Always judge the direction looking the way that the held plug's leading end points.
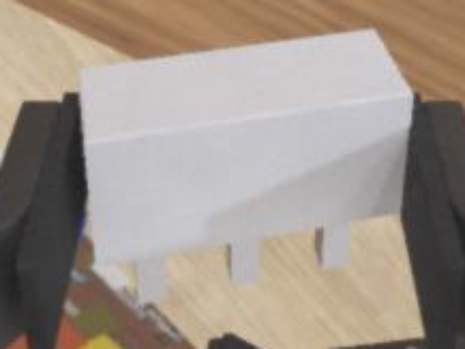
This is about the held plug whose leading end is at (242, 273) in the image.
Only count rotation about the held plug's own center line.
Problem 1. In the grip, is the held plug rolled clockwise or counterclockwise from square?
counterclockwise
